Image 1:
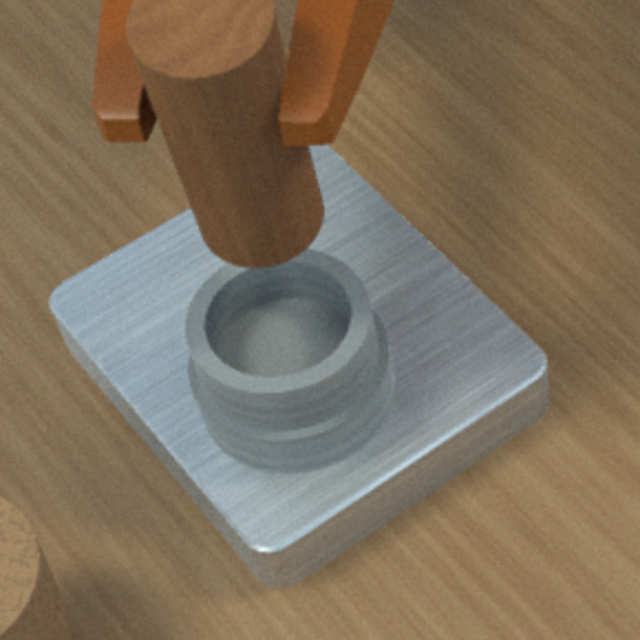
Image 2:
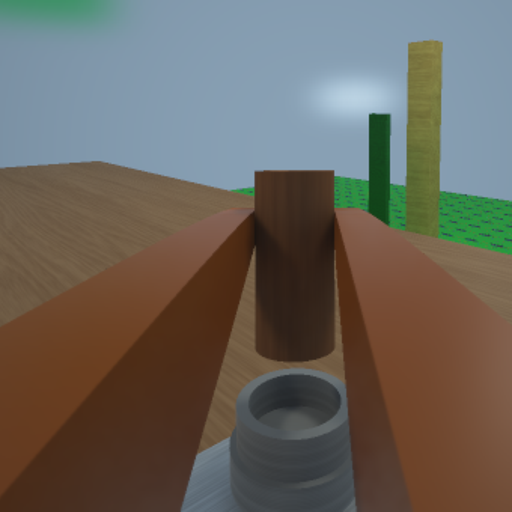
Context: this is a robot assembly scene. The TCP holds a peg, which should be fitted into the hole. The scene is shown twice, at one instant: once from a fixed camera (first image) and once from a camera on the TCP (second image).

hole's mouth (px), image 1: (278, 317)
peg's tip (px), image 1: (261, 215)
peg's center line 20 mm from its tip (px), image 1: (238, 141)
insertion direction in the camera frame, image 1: [0.05, 0.52, 0.85]
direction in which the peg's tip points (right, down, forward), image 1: [0.05, 0.42, 0.90]
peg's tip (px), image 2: (295, 345)
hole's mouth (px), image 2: (294, 399)
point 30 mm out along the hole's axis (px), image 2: (294, 299)
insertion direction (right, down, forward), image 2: [0.00, 1.00, 0.09]
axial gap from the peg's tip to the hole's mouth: 20 mm
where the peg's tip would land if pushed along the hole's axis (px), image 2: (295, 414)
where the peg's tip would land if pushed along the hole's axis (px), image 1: (280, 289)

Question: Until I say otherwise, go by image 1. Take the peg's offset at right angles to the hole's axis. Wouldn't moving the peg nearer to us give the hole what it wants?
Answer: Yes

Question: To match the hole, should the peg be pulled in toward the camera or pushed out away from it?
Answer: Pulled in

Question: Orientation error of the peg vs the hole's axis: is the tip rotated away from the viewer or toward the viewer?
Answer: away

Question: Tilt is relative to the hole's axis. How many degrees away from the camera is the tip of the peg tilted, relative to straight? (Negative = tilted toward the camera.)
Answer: 6°

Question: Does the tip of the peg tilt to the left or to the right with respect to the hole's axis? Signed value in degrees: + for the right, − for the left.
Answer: 2

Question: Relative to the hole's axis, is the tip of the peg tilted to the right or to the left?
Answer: right
